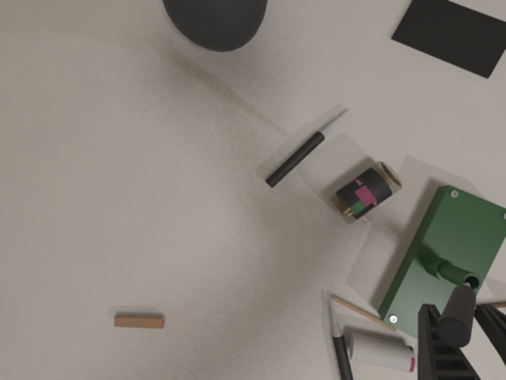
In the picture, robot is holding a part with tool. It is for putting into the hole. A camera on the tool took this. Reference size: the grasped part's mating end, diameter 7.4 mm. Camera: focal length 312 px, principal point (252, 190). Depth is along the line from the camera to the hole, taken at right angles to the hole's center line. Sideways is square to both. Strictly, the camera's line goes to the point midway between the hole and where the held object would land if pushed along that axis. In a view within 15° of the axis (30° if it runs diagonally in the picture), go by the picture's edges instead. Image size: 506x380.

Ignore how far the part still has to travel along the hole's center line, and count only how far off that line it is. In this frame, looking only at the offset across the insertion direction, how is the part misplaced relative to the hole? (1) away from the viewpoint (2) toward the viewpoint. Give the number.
2
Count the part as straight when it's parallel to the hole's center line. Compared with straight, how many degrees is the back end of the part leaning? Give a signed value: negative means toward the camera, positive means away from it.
-24°
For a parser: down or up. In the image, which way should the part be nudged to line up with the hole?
up
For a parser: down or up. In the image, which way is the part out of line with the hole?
down
